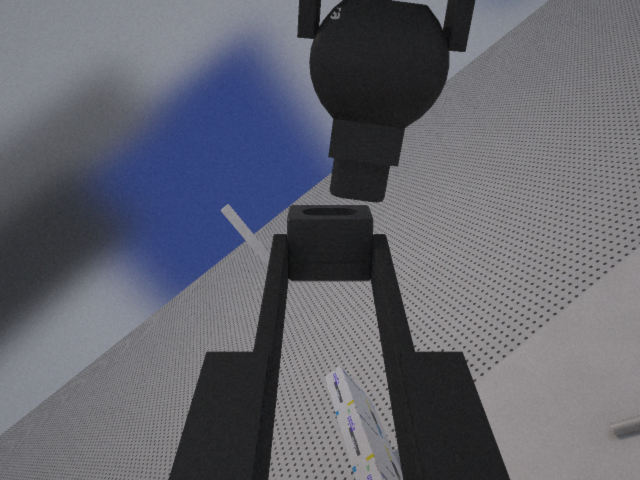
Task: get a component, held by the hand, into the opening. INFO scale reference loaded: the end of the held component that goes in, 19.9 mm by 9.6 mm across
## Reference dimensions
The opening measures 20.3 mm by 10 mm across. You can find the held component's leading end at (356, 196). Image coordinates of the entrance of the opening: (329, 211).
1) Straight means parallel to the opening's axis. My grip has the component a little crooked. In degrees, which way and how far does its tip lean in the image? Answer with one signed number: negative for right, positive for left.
7°

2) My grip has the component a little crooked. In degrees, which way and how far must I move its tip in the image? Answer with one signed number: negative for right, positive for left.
-7°

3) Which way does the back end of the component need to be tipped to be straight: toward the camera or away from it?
The back end needs to be tipped away from the camera.

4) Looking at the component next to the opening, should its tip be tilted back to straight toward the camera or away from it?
Its tip should be tilted back toward the camera.

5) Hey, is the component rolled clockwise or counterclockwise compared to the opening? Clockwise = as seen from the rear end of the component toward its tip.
Clockwise

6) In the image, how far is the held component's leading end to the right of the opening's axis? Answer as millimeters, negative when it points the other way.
9.6

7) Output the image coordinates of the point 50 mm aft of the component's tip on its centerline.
(379, 47)

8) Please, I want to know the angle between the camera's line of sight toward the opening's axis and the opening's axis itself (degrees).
74°

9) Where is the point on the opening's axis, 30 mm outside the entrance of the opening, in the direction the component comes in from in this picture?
(330, 128)

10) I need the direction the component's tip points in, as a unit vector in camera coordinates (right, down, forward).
[-0.12, 0.92, 0.36]

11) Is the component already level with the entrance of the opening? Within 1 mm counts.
No

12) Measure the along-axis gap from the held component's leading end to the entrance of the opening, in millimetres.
6.0 mm

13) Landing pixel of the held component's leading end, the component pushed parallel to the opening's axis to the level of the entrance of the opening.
(356, 212)

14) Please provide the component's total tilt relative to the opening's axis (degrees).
7°

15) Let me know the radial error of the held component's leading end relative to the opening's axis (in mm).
9.7 mm
